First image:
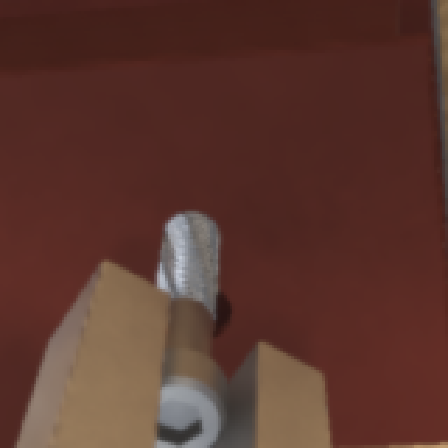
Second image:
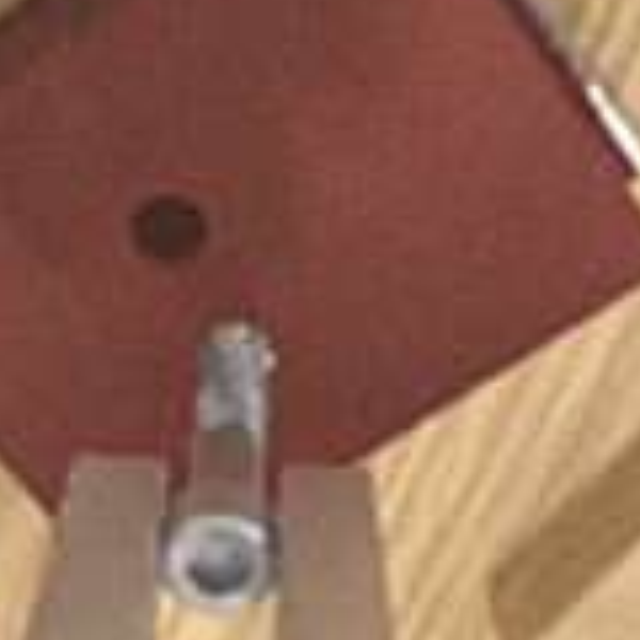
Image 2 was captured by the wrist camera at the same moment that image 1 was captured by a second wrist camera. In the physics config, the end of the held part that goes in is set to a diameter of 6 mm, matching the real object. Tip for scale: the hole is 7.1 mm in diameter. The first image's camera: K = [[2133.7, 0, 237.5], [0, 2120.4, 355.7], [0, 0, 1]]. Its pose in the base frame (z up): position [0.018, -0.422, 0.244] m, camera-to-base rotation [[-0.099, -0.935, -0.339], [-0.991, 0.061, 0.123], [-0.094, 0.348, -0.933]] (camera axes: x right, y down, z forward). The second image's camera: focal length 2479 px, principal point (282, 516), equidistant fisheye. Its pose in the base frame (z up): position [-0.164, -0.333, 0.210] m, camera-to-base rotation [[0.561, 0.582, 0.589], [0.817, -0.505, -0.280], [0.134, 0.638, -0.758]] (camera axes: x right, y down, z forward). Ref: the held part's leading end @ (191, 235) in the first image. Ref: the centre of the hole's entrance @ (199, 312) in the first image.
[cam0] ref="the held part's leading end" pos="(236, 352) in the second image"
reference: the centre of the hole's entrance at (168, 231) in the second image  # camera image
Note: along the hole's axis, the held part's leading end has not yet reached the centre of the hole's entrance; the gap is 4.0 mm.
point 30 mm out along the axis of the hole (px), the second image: (162, 392)
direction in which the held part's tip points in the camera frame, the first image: [0.02, -0.53, 0.85]
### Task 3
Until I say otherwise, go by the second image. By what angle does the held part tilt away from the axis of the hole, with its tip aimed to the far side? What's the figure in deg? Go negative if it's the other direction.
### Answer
-1
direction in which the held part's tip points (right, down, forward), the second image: [0.02, -0.53, 0.85]
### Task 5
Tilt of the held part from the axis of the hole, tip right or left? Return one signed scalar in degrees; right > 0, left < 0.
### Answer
3
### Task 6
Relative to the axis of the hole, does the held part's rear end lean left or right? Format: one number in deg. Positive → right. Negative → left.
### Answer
-3
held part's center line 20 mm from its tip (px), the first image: (182, 334)
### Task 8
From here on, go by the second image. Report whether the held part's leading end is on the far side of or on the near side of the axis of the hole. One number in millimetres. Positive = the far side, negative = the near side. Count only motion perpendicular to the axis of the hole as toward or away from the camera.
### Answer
9.9
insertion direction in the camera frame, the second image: [-0.03, -0.52, 0.86]
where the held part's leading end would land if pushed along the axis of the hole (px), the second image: (235, 331)
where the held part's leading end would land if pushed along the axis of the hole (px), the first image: (195, 217)
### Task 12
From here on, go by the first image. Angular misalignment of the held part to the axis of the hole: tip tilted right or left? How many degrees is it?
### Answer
left, 3°
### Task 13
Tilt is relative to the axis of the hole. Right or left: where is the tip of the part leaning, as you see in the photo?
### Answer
left
